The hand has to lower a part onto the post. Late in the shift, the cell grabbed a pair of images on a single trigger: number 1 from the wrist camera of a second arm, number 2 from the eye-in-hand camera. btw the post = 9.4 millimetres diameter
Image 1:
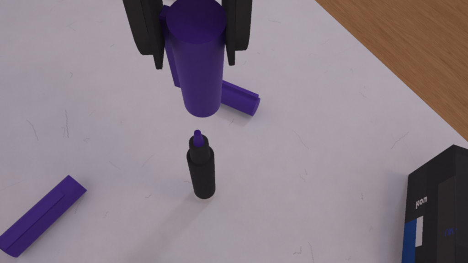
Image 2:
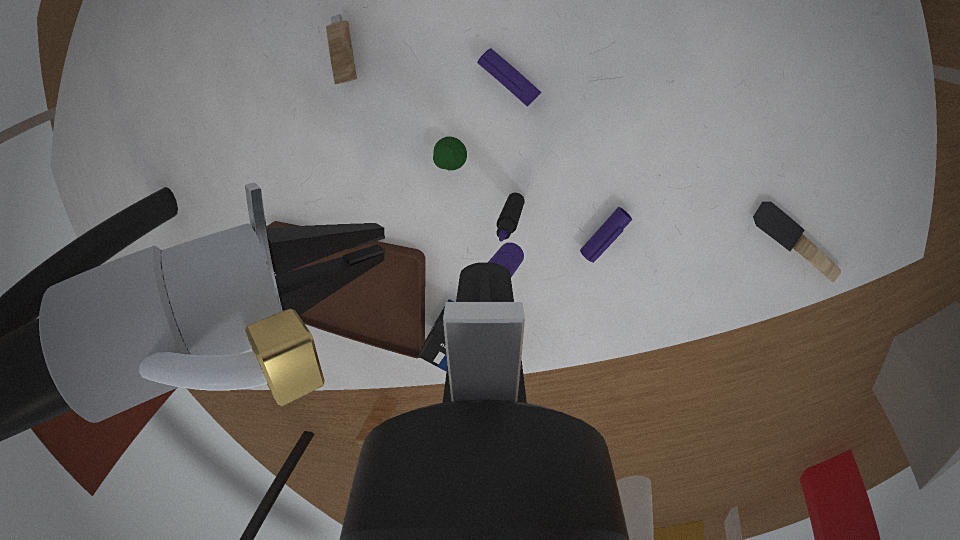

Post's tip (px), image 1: (197, 132)
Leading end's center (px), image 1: (202, 100)
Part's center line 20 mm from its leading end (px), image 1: (200, 74)
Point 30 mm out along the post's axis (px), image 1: (191, 84)
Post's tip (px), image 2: (501, 239)
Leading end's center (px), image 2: (512, 253)
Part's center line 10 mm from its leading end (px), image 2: (505, 262)
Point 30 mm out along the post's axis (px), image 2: (491, 265)
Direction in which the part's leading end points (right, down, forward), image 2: [0.41, -0.47, 0.78]
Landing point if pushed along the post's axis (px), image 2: (514, 245)
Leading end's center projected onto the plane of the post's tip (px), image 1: (203, 116)
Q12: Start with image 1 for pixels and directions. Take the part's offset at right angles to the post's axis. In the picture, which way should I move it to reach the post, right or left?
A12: left
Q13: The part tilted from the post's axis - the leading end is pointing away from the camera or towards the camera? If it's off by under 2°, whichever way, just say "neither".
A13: Away
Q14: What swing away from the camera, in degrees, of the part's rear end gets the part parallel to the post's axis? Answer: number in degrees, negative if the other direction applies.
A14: +12
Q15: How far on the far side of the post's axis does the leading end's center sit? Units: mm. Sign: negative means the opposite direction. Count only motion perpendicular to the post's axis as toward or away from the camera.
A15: +7.8
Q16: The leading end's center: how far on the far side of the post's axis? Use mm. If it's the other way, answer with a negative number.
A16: +7.8
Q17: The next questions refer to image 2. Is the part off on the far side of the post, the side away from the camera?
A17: Yes
